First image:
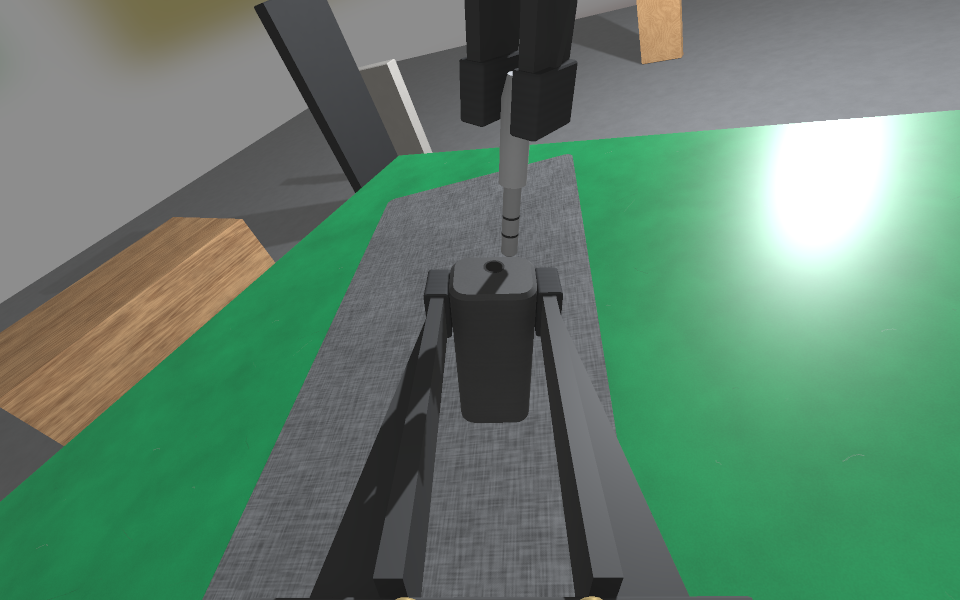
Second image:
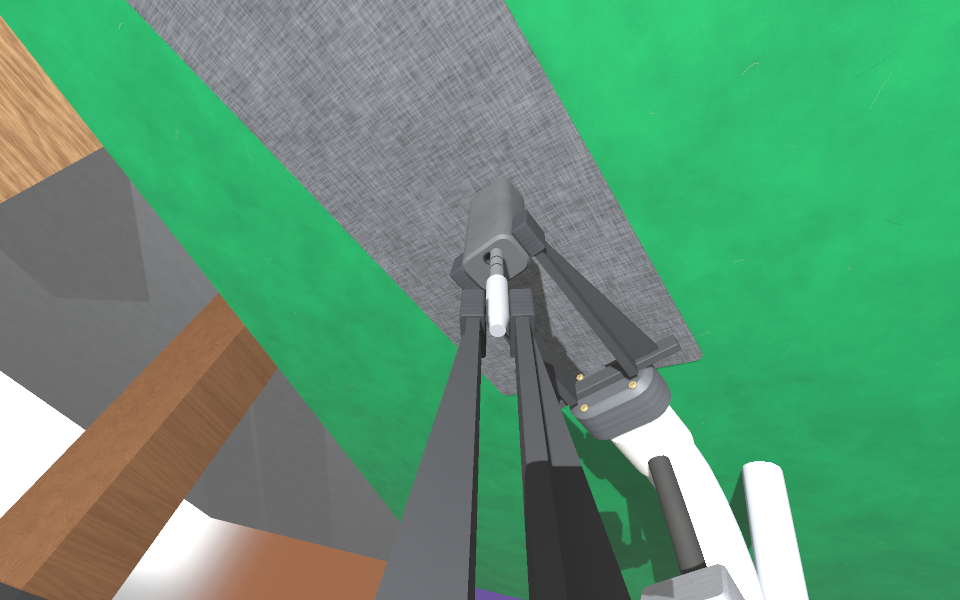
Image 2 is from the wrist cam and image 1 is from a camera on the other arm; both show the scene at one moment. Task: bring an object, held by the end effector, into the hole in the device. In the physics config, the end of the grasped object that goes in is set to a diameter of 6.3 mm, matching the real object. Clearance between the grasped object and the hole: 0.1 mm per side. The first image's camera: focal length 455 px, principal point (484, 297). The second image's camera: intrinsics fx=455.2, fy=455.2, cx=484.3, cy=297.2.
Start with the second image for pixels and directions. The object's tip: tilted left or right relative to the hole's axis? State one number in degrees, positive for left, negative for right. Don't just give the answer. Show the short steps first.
Tip at (496, 252)
50 mm back along its center line: (497, 308)
If it were straight, that would be at (495, 312)
The difference has a component of 1.5 px right
At about 2.38 px/mm, that's 1.5 / 2.38 = 0.6 mm
Its rear end leans asin(0.6 / 50) = 1° that way, so its tip points left
Answer: 1
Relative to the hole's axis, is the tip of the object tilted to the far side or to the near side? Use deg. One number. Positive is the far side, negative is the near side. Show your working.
If it were straight, the object would be seen about 30° from end-on
It's seen about 28° from end-on
Its rear end leans 30 - 28 = 2° to the near side, so its tip points to the far side
Answer: 2
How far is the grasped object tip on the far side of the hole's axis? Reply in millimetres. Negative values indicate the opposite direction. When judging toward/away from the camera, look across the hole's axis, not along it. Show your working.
The second image: tip at (496, 252), hole at (490, 258)
The first image: tip at (509, 253), hole at (493, 266)
Let g be the gap along the axis, d the offset away from the second image's camera, and s the offset to the right in the second image
s ≈ 3.0 mm
In the second image it looks -2.9 mm out along the axis: 0.51 g + 0.86 d - 0.01 s = -2.9
In the first image it looks 4.9 mm out along the axis: 0.8 g - 0.47 d - 0.38 s = 4.9
Solving: g = 4.1 mm, d = -5.8 mm
Answer: -5.8
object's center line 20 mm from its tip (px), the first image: (511, 207)
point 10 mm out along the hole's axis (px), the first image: (493, 245)
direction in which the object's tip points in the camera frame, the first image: [-0.01, 0.76, 0.65]
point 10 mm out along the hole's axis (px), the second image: (490, 268)
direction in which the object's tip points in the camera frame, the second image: [0.01, -0.55, 0.83]
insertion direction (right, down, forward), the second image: [0.03, -0.58, 0.81]
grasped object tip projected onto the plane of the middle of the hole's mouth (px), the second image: (496, 248)
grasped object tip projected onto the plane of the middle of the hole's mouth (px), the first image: (509, 262)
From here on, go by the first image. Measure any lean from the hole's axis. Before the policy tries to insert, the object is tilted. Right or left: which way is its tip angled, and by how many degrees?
Left, 2 degrees
